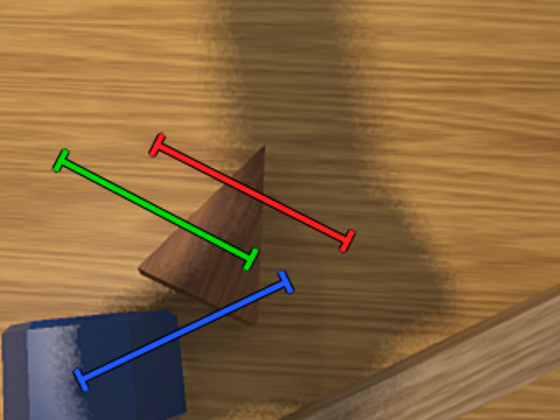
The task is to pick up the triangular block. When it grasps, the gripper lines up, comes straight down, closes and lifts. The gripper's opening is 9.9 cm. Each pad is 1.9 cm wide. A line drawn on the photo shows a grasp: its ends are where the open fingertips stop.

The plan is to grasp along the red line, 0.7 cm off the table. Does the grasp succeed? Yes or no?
Yes
